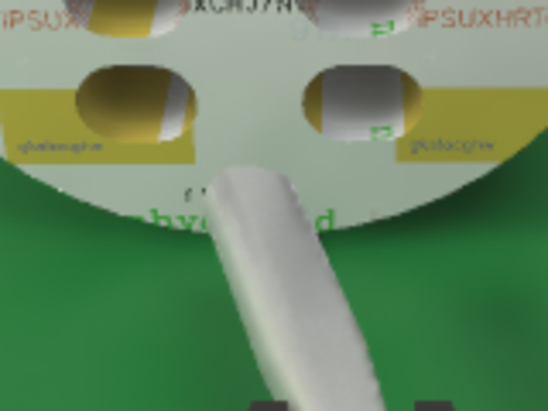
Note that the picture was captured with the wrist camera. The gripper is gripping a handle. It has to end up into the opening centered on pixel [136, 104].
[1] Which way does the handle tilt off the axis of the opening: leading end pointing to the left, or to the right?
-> left
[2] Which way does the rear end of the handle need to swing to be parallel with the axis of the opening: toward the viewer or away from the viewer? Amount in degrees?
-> away, 4 degrees
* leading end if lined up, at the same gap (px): (118, 181)
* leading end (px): (241, 182)
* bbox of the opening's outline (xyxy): [75, 65, 197, 141]
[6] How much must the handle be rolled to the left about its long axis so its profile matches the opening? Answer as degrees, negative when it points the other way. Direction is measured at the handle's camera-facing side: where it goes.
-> 13
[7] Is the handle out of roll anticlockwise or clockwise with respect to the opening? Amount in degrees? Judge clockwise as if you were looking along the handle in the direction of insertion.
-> clockwise, 13 degrees
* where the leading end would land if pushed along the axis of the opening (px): (250, 105)
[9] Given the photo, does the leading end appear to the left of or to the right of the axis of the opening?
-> right
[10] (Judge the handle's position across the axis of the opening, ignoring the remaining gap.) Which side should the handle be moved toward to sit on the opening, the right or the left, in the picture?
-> left
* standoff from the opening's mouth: 19.5 mm
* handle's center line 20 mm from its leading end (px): (278, 271)
